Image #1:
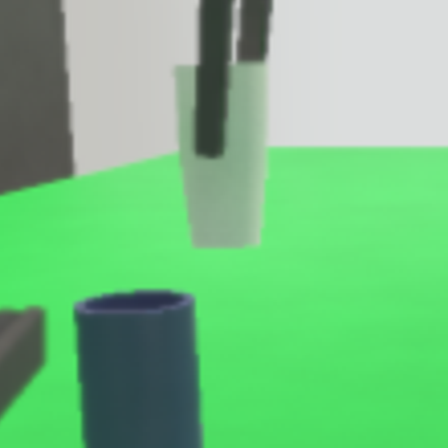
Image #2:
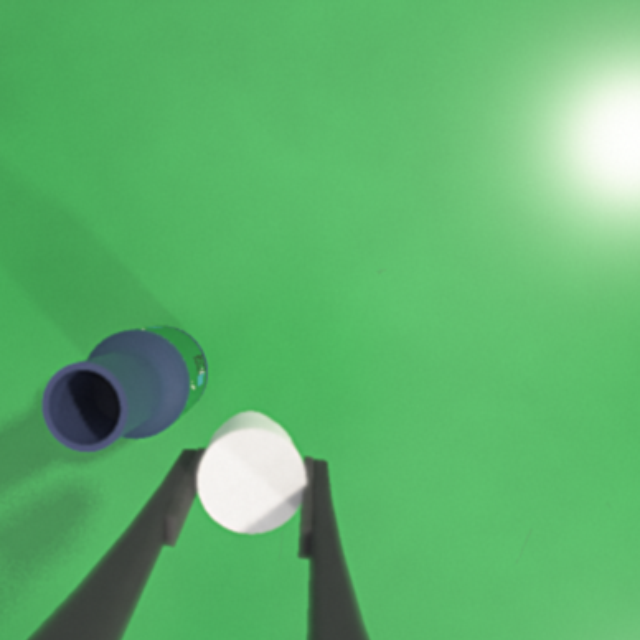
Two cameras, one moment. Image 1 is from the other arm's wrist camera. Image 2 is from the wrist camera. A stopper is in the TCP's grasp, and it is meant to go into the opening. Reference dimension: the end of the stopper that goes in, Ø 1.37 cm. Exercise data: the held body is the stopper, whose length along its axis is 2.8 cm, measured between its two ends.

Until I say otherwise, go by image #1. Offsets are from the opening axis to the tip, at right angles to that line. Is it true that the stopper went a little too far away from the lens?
Yes

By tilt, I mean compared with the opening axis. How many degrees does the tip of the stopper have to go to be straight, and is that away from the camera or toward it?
5°, away from the camera

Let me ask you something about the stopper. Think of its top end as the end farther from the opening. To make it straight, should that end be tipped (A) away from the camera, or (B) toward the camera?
B

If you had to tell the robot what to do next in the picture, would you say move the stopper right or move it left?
I'd say move it left.
